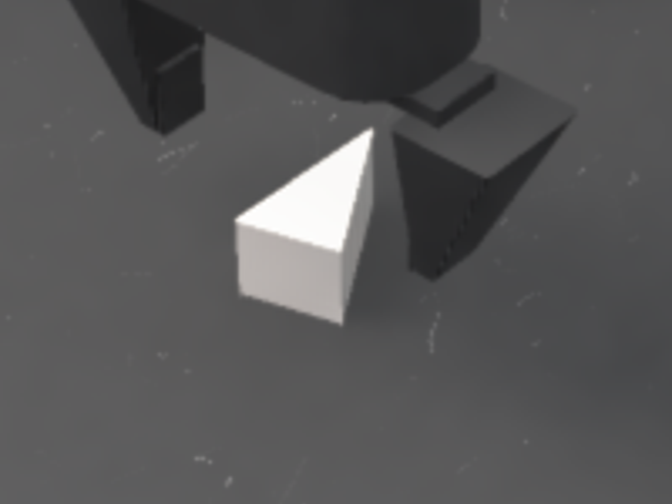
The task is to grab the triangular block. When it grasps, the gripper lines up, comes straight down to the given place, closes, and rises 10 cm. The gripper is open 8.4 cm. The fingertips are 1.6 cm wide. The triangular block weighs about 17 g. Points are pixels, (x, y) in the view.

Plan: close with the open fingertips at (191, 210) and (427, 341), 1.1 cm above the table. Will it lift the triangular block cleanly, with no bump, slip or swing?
Yes.
